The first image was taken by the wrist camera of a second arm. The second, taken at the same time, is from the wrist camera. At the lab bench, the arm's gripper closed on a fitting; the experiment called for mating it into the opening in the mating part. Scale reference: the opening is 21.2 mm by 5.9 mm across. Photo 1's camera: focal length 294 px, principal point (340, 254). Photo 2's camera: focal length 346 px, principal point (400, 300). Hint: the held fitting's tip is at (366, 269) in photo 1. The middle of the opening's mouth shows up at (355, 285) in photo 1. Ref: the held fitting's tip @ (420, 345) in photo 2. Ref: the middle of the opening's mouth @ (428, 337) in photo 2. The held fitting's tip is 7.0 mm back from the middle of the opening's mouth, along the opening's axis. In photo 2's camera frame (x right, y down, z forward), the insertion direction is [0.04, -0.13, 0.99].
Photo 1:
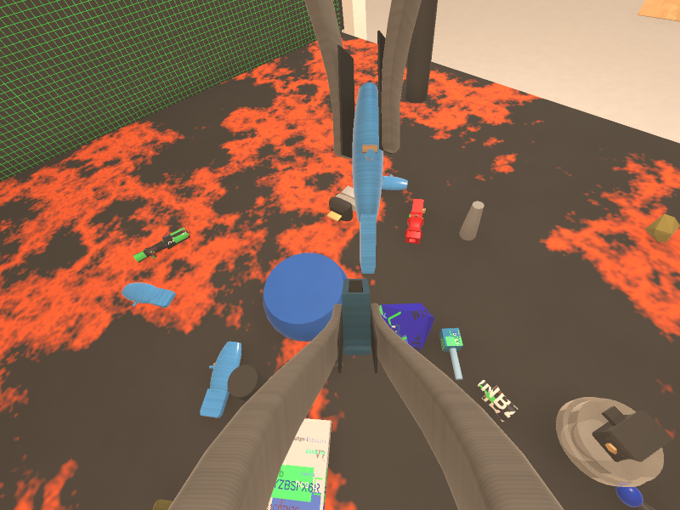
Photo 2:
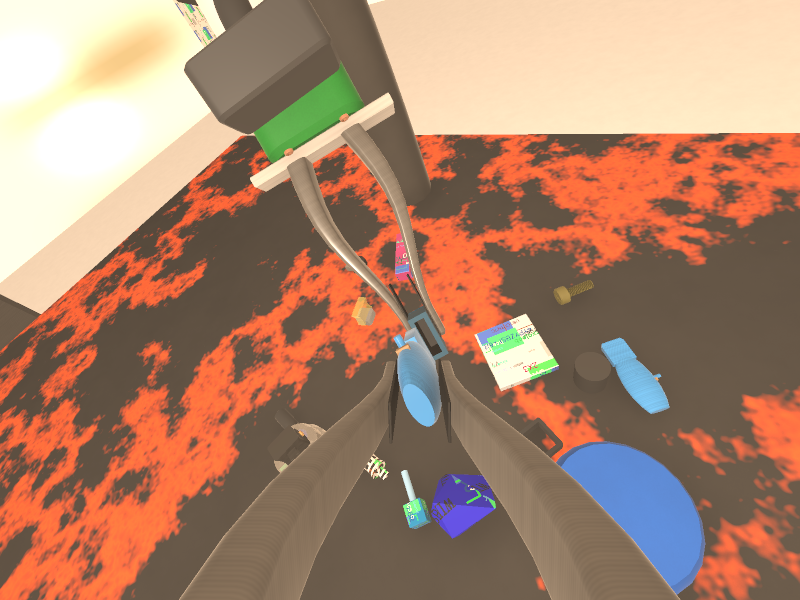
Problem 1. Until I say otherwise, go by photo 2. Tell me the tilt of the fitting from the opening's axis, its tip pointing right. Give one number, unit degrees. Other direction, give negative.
1.2
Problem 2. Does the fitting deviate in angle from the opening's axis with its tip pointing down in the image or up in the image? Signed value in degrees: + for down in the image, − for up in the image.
-0.8
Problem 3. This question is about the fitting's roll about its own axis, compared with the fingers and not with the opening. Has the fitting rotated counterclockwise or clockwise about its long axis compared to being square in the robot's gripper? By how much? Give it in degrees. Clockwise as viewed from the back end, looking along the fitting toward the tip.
counterclockwise, 28.4°
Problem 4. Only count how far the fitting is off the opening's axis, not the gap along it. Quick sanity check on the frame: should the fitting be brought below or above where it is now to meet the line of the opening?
Above
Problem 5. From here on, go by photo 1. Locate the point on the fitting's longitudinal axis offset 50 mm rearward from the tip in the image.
(367, 147)
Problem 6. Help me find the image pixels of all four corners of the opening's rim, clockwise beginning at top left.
(349, 280), (361, 279), (363, 292), (348, 292)
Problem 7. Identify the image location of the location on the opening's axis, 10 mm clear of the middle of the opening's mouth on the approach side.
(355, 262)
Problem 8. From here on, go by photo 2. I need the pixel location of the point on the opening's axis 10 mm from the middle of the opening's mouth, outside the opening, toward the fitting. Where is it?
(428, 341)
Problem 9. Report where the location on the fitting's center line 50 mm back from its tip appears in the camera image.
(419, 380)
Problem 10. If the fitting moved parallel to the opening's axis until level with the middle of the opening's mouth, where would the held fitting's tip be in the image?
(420, 342)
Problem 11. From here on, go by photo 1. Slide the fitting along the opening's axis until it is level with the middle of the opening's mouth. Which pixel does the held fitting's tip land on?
(367, 285)
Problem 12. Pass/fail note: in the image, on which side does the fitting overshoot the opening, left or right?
Right
